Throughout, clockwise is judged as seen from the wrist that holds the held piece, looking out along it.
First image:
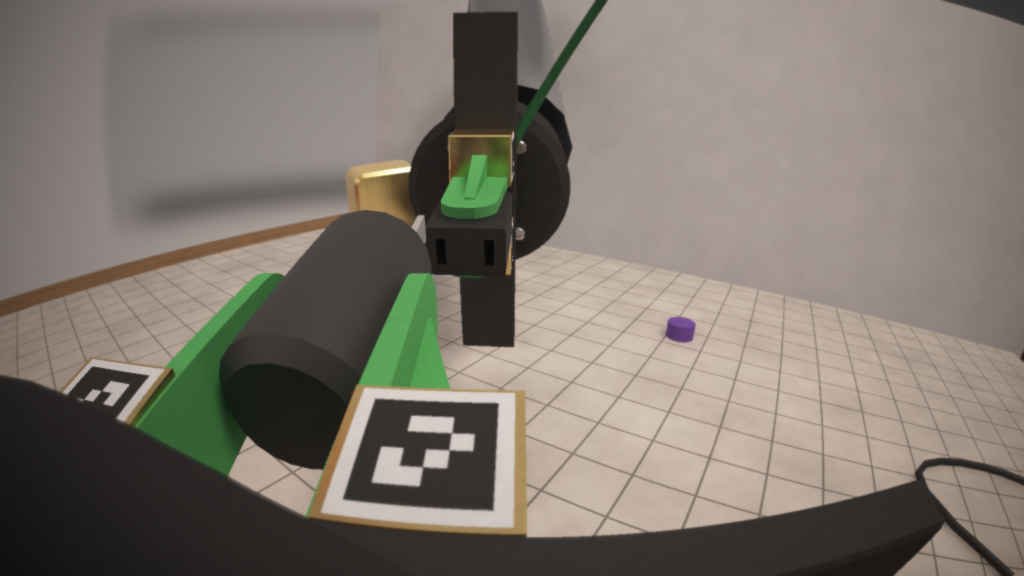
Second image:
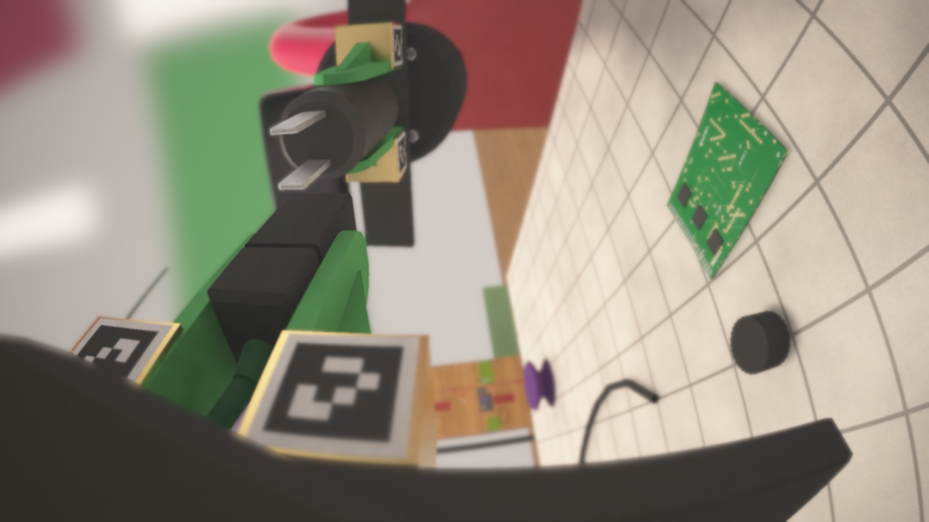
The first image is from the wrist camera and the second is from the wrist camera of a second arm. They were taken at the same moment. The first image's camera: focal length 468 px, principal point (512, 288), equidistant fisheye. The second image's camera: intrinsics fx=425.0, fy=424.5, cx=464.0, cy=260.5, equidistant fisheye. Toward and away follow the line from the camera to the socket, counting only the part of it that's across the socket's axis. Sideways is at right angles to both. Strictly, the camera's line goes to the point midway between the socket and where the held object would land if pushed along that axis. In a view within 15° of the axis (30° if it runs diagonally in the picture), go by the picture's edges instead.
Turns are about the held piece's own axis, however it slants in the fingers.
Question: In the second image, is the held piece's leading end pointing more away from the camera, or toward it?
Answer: toward
